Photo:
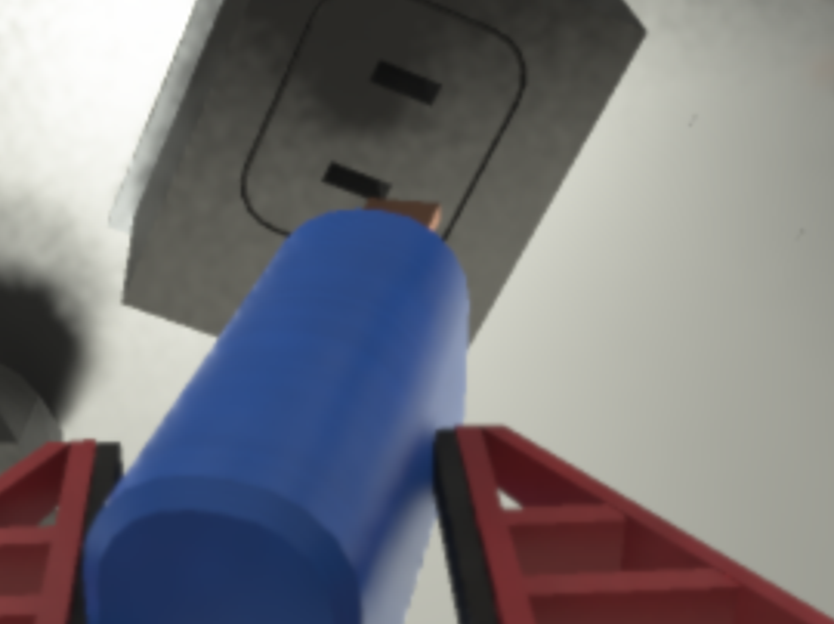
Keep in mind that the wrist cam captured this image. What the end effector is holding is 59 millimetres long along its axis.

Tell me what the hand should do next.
Swing the gripped plug's tail end 14° to the right and 8° away from the viewer, pivoting on its tip. Turn it 25° clockwise, as seen from its tail end. Shift the gripped plug 0.6 mm to the right and 0.5 mm away from the viewer. Then guide it straight in.
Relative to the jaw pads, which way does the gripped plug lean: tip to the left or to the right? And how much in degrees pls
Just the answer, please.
16° right
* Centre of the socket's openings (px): (380, 134)
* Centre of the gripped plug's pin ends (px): (404, 273)
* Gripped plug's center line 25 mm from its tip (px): (345, 400)
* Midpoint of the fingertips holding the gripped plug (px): (276, 457)
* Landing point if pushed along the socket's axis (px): (374, 131)
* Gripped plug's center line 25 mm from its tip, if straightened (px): (436, 428)
